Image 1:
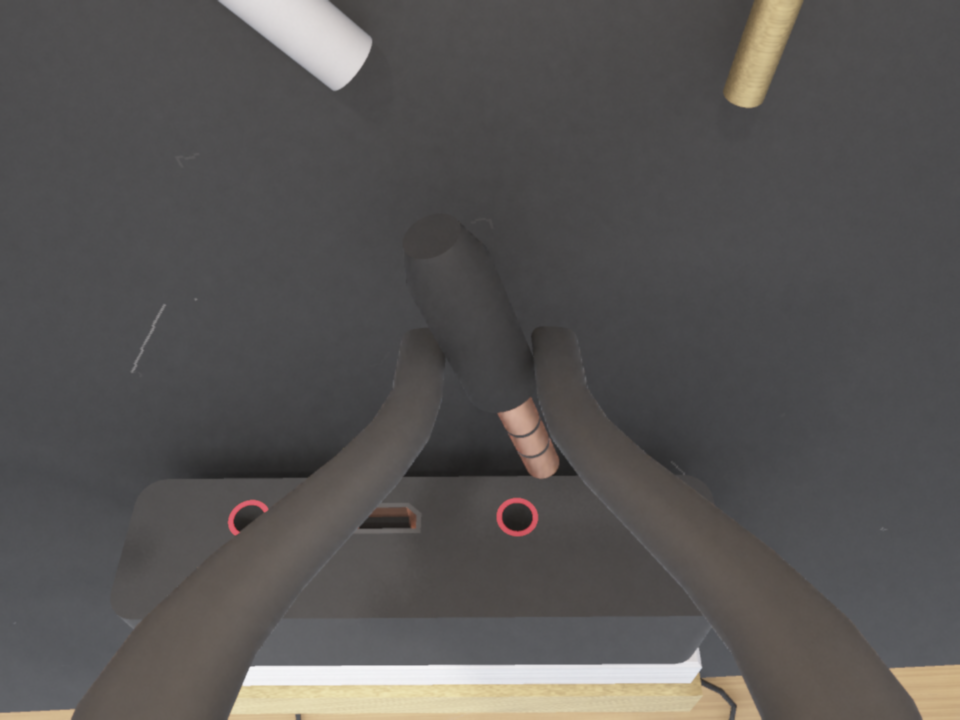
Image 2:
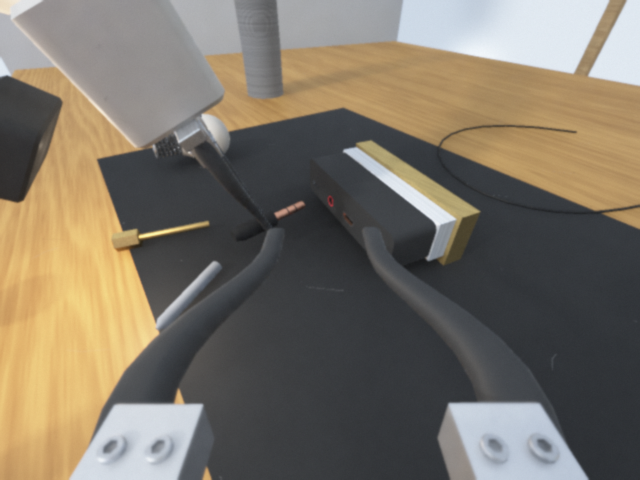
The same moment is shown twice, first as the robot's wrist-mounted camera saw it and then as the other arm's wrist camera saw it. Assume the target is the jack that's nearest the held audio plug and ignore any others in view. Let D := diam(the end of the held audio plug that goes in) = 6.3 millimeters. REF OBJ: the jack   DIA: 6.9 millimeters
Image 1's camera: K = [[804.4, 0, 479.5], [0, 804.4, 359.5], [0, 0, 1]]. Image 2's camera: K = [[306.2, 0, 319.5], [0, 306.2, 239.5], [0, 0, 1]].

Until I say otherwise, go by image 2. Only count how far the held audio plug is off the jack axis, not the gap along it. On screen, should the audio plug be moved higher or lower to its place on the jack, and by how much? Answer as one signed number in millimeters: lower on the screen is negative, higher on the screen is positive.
-2.8 mm
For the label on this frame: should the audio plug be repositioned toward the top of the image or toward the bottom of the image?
Bottom
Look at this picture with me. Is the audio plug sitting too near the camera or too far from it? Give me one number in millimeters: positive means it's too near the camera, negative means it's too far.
-3.7 mm
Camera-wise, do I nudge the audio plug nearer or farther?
nearer
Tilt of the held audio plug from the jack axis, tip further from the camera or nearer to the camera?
further
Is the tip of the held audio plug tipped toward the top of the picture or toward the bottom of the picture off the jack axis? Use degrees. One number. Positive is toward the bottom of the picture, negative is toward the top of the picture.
-9
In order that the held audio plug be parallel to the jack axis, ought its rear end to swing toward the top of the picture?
yes
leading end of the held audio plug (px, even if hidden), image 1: (543, 465)
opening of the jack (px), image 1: (517, 516)
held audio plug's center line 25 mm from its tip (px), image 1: (510, 396)
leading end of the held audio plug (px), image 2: (303, 204)
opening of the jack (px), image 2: (330, 201)
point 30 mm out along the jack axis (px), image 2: (297, 209)
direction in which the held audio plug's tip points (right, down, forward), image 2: [0.75, -0.42, 0.52]
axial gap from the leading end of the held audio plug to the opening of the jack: 2.32 cm
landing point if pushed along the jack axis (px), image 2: (328, 198)
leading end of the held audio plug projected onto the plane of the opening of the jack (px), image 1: (538, 517)
